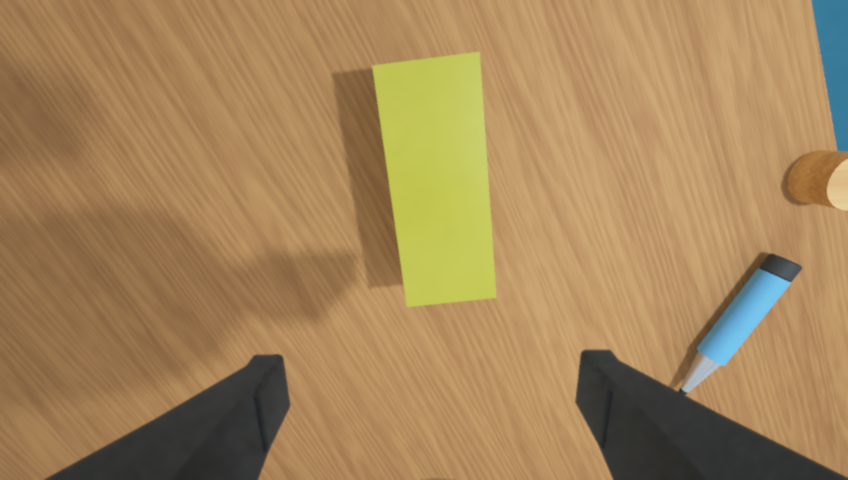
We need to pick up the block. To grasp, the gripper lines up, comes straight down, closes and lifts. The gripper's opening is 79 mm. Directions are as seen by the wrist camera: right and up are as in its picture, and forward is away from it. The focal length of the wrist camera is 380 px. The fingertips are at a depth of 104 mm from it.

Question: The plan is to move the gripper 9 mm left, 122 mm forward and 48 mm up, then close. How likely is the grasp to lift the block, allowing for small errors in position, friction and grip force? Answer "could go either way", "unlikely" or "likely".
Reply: unlikely

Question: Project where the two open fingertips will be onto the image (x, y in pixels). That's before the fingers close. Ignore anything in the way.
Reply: [345, 225] and [478, 222]

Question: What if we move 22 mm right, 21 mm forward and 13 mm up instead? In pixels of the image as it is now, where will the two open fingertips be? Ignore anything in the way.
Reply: [377, 318] and [618, 314]

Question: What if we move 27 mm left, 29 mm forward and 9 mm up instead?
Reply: [240, 325] and [465, 321]

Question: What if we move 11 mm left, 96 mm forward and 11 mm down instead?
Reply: [331, 334] and [482, 331]

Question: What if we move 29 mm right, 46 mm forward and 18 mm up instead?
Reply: [403, 292] and [604, 288]

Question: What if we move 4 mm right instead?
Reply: [302, 381] and [592, 377]

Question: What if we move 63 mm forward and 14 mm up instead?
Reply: [338, 296] and [519, 293]

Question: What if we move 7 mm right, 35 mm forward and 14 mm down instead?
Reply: [342, 382] and [558, 379]
